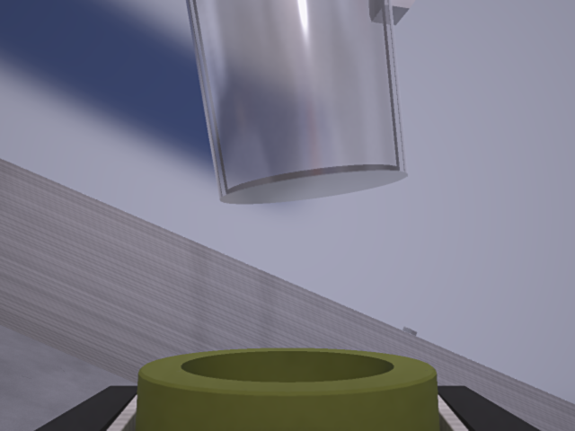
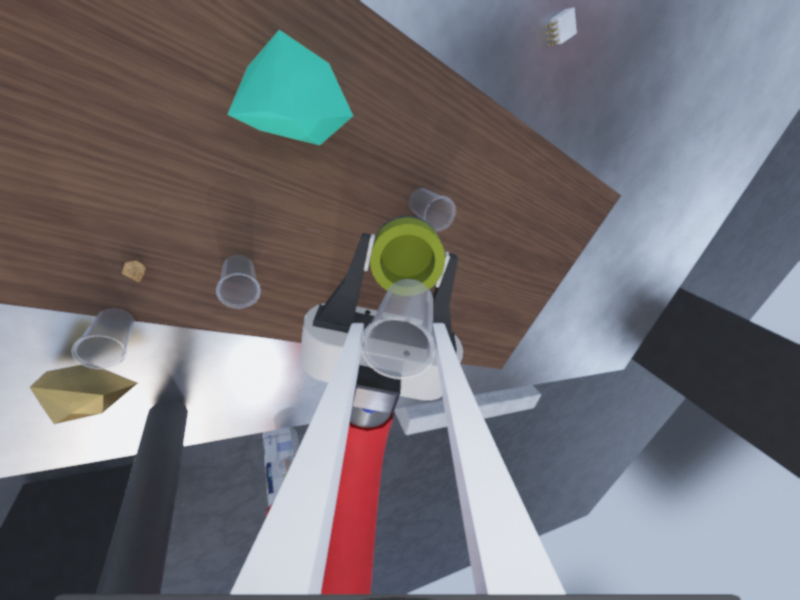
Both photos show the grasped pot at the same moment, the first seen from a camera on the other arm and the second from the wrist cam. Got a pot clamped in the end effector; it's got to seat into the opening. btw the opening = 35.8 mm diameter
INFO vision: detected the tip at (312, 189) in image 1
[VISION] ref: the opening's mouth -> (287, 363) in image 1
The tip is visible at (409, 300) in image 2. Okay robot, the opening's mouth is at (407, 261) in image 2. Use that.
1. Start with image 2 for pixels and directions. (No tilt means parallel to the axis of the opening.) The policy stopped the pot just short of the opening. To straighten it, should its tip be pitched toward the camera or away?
Its tip should be pitched away from the camera.
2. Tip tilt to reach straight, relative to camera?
3° away from the camera.
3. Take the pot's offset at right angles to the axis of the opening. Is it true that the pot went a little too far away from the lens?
Yes
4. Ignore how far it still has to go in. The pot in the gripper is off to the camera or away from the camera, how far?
Away from the camera, 15 mm.
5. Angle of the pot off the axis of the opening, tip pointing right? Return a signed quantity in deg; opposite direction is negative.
9
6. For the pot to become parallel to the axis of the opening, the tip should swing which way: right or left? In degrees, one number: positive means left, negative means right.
9
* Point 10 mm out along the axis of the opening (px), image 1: (287, 303)
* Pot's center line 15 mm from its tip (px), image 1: (300, 93)
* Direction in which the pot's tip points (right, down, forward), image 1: [0.13, 0.99, -0.07]
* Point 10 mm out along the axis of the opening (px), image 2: (408, 267)
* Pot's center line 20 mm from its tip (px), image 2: (404, 318)
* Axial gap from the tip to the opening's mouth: 27 mm
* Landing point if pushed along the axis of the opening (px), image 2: (408, 283)
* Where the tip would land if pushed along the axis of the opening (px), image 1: (314, 377)
